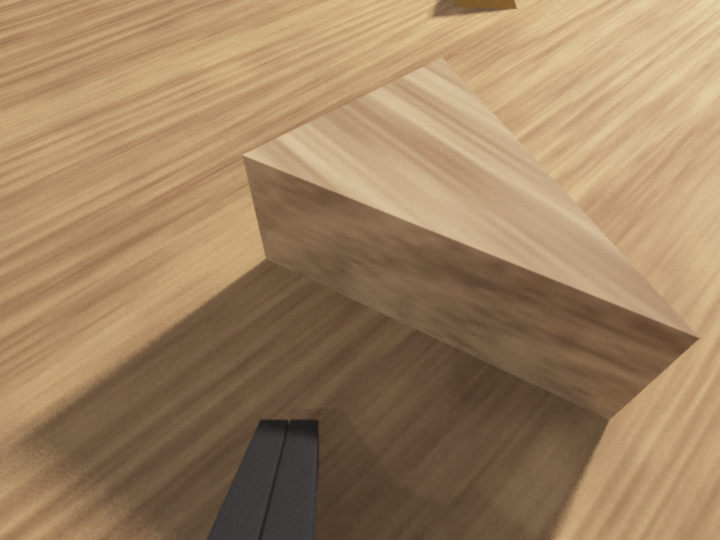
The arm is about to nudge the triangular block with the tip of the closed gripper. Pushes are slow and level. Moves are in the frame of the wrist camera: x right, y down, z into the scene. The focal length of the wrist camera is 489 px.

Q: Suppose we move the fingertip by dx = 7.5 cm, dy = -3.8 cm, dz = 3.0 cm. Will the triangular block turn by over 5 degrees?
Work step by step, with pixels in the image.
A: The push goes from (289, 440) to (576, 265).
In the image, it goes mostly right.
The center of mass is at (429, 217). Projected to the push's height, it's at (424, 244).
The push's line passes below the center of mass.
Pushing right, below the center of mass, turns it counterclockwise.
Answer: Yes.

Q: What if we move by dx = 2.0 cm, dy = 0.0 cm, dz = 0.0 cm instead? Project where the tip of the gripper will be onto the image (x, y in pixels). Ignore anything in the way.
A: (384, 440)

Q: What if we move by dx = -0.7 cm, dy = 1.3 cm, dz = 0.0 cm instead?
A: (255, 503)

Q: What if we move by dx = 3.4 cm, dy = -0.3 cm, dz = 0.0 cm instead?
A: (449, 425)
